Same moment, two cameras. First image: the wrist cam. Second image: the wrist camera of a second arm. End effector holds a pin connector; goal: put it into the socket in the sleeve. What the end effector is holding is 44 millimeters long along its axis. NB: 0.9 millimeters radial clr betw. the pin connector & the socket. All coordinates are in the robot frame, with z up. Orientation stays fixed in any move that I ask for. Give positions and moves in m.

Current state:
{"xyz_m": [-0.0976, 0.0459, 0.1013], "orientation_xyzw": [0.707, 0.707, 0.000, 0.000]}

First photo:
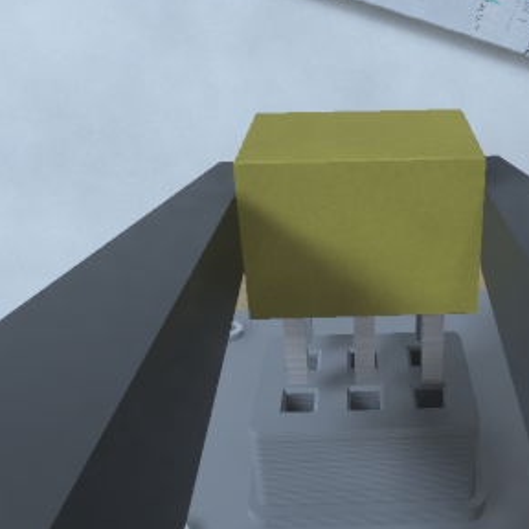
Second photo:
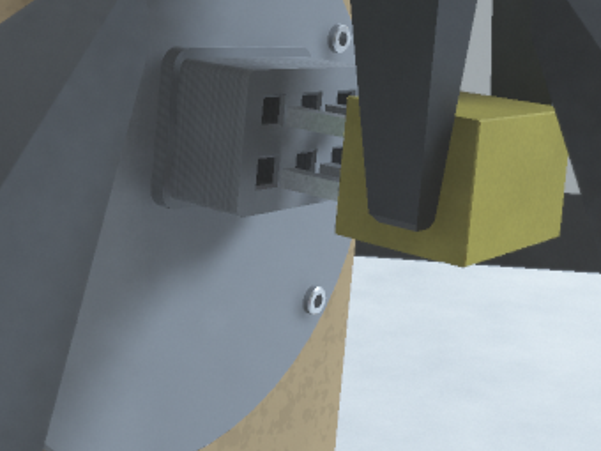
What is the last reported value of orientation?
[0.707, 0.707, 0.000, 0.000]
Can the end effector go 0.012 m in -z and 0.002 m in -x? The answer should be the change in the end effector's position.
[-0.0020, 0.0000, -0.0120]
